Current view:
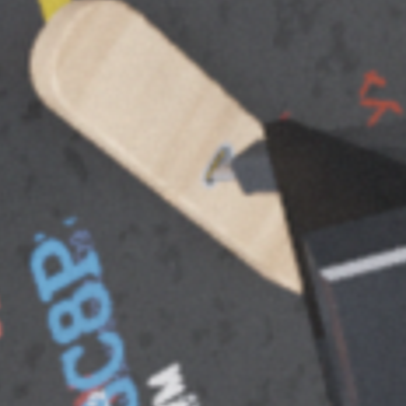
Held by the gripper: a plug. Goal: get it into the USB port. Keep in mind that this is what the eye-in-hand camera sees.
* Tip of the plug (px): (224, 169)
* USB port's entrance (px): (217, 165)
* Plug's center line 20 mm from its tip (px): (301, 161)
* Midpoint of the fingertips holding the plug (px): (282, 159)
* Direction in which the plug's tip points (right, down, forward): [-0.60, 0.10, 0.79]
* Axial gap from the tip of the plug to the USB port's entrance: 2.6 mm
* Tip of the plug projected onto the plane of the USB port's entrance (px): (216, 167)
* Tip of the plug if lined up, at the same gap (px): (225, 167)
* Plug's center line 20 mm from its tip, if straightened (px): (291, 189)
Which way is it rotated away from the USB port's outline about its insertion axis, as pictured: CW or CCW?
CW
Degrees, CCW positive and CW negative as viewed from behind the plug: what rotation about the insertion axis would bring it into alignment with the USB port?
31°
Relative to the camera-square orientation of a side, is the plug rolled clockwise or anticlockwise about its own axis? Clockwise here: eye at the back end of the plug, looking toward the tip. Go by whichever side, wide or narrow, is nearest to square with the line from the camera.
Anticlockwise
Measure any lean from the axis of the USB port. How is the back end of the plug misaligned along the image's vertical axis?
Tilted up
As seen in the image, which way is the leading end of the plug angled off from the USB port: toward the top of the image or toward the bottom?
bottom
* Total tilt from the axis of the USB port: 16°
